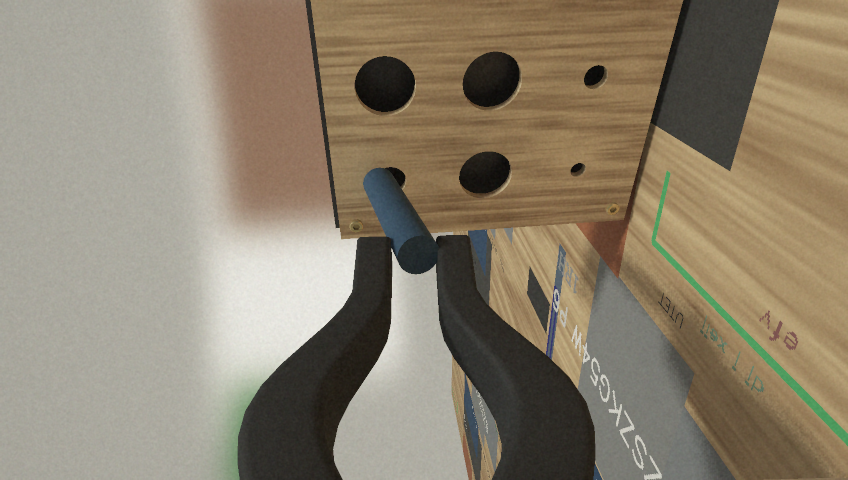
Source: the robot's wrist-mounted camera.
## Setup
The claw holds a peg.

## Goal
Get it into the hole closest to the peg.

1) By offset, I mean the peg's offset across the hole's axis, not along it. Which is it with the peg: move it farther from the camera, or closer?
Move it farther from the camera, 1.2 mm.
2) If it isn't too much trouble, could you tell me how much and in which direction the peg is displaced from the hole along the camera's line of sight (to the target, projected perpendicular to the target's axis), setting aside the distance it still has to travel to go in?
1.2 mm toward the camera
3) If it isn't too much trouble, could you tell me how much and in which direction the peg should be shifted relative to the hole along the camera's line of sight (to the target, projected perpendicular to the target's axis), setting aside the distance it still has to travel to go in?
1.2 mm away from the camera
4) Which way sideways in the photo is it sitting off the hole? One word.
left
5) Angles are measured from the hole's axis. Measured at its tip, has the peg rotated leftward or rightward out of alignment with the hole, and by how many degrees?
Leftward, 9°
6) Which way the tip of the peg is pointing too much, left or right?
It points too much to the left.
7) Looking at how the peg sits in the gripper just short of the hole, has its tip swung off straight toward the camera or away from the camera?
Its tip has swung 10° away from the camera.
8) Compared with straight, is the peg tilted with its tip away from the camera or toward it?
It's tilted with its tip away from the camera.
